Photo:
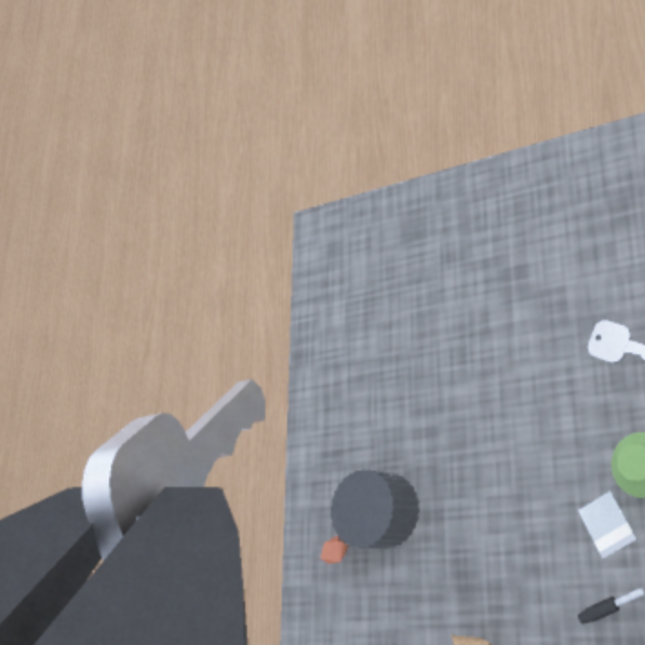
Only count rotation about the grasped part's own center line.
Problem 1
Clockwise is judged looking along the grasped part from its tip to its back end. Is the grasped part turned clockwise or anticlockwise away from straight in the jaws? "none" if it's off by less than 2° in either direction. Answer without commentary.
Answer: clockwise
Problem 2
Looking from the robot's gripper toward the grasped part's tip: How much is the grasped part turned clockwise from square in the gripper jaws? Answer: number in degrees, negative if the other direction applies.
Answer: -14
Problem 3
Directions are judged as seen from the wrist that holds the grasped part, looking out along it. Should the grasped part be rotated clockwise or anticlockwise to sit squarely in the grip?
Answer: clockwise
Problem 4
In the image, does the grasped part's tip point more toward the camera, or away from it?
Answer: away
